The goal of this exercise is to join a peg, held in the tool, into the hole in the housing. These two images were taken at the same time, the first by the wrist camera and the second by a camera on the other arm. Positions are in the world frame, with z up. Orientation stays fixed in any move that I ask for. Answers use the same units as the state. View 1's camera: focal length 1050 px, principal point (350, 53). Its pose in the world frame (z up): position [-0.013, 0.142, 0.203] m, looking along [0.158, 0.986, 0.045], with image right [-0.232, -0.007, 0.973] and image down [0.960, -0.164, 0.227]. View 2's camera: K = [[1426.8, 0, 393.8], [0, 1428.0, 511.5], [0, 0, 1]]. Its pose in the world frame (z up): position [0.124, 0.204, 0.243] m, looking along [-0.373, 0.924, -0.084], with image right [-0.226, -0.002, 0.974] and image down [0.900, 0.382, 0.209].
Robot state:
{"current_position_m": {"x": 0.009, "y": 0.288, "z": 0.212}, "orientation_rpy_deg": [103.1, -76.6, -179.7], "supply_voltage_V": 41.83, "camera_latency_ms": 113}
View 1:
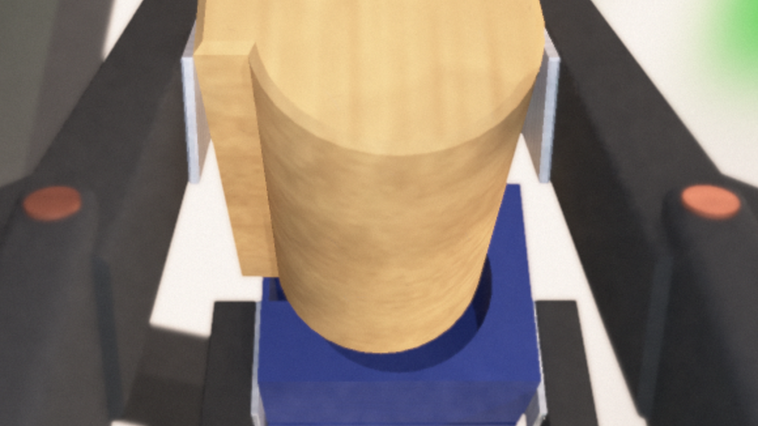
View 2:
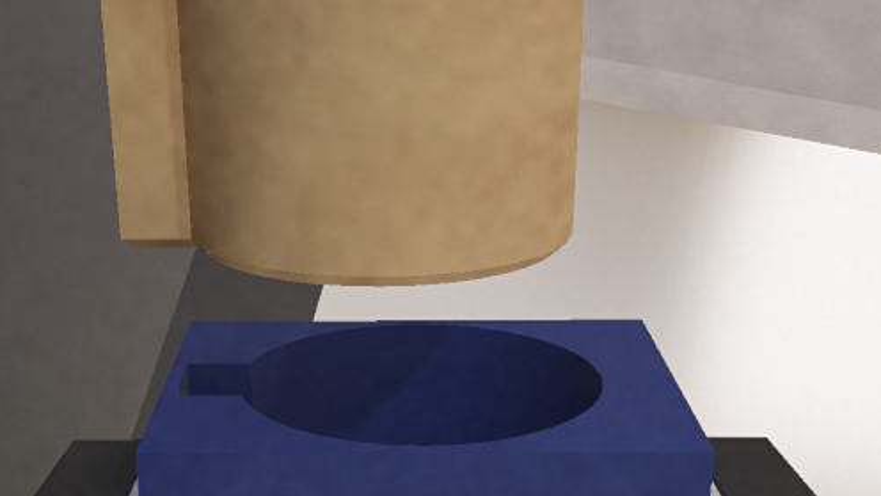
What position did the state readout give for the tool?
{"x": 0.009, "y": 0.288, "z": 0.212}
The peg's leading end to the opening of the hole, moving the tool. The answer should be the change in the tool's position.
{"x": 0.008, "y": 0.012, "z": 0.006}
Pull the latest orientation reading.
[103.1, -76.6, -179.7]
